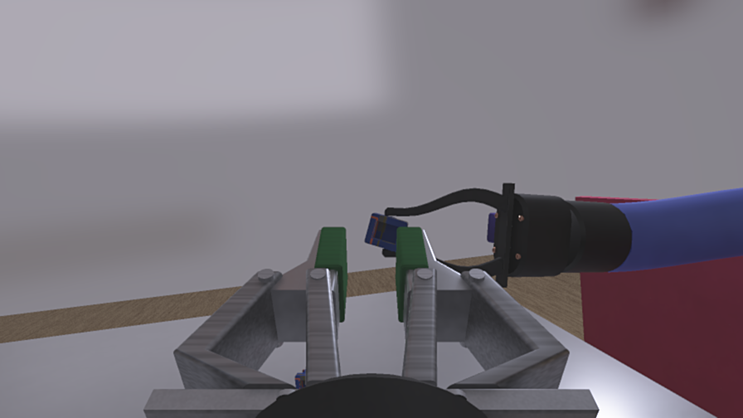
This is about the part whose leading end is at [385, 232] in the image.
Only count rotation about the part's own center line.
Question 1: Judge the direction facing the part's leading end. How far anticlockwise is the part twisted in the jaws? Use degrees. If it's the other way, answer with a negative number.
-12
